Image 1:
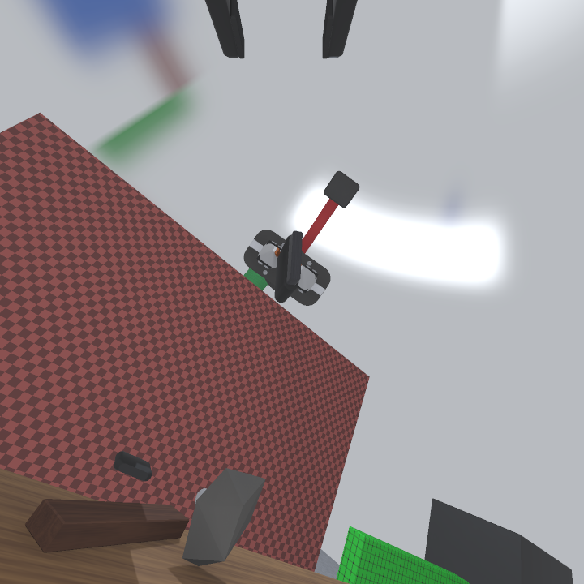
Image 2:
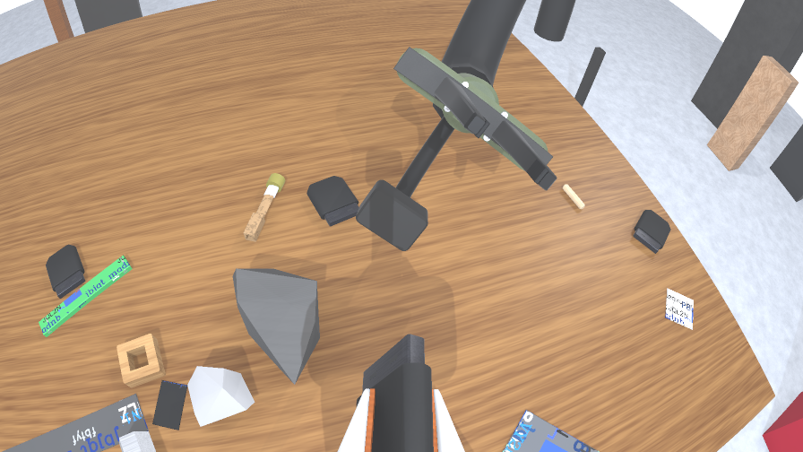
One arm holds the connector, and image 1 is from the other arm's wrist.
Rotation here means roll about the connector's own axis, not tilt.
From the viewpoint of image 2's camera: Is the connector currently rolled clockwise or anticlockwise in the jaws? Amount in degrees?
Clockwise, 29°
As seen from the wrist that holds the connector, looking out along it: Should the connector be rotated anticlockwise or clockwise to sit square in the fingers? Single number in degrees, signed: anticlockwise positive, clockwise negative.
+29
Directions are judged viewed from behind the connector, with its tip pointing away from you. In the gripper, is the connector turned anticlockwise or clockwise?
Clockwise
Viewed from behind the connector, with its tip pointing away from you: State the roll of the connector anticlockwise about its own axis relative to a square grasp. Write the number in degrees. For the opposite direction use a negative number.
-29
